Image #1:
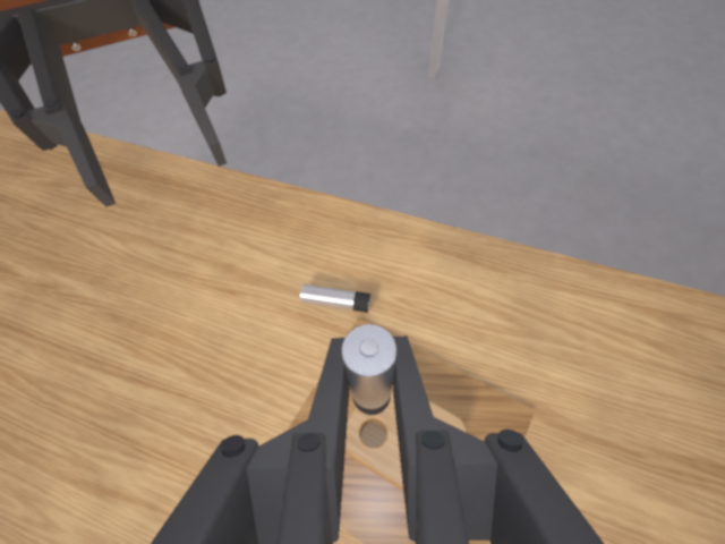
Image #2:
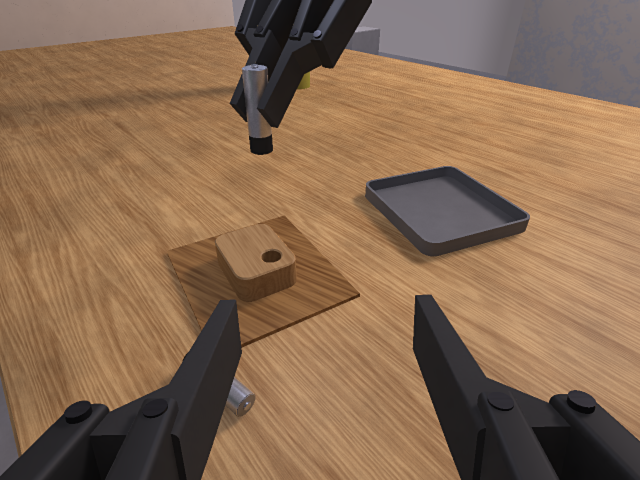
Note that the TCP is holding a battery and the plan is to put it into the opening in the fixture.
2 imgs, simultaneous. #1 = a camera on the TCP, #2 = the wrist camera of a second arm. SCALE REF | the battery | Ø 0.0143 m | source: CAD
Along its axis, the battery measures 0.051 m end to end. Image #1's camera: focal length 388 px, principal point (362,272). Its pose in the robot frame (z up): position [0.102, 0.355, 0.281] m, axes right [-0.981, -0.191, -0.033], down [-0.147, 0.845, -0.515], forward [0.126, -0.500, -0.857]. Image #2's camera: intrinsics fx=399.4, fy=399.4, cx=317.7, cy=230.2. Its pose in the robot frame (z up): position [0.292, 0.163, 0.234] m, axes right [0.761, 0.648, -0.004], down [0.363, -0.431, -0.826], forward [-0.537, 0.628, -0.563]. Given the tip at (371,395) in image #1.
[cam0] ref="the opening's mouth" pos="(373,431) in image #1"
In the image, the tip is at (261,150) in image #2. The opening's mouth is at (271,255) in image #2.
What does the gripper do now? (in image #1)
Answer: It's lined up and straight, so guide it straight in.
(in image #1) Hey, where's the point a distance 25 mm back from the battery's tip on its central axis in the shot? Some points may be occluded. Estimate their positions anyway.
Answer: (370,376)
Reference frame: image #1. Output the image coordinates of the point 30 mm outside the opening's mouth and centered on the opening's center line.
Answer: (372,422)
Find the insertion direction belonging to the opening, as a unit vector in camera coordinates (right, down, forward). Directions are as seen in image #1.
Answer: [0.03, 0.51, 0.86]
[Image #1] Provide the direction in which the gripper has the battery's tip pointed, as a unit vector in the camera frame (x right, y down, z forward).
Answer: [0.03, 0.52, 0.86]
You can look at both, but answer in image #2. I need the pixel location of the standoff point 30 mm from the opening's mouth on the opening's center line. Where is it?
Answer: (268,222)
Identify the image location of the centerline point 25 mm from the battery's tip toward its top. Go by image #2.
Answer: (258,111)
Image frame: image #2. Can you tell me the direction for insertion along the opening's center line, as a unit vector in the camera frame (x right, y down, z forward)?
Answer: [0.00, 0.83, 0.56]
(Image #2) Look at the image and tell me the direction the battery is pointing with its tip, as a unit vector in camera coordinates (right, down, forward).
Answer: [0.00, 0.83, 0.57]
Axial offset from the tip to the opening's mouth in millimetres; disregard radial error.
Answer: 84.0 mm
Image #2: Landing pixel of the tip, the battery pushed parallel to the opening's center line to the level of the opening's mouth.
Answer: (271,255)
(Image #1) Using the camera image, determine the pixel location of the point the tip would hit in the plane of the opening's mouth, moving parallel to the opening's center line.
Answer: (373,431)
